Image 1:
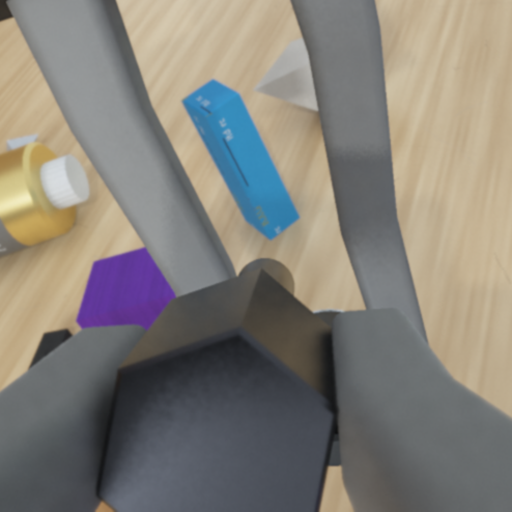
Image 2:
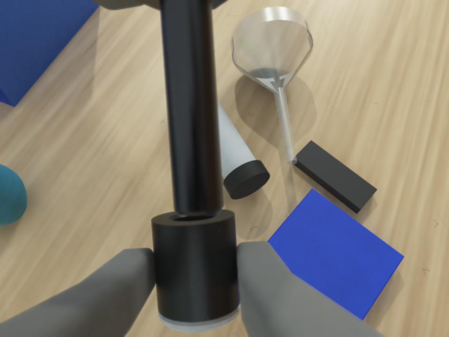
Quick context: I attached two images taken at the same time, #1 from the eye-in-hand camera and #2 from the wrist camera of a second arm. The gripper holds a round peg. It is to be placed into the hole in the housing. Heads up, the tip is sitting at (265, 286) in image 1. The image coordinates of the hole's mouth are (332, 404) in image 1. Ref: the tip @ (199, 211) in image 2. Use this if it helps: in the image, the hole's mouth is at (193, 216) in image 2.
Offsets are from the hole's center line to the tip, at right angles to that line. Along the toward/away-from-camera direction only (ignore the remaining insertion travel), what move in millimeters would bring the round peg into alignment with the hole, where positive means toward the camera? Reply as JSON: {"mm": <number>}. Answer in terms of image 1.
{"mm": -21.8}

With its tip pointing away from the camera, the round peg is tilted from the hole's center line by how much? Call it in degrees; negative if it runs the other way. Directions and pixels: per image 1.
0.0

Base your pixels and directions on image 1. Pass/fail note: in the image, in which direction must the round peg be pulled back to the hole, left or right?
Right

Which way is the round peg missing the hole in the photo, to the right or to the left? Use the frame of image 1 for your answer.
It's missing it to the left.
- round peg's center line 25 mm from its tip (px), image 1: (254, 322)
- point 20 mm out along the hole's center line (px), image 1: (334, 449)
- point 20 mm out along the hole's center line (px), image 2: (188, 141)
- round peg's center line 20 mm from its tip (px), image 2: (192, 112)
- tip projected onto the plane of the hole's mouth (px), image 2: (200, 238)
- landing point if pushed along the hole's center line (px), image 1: (267, 279)
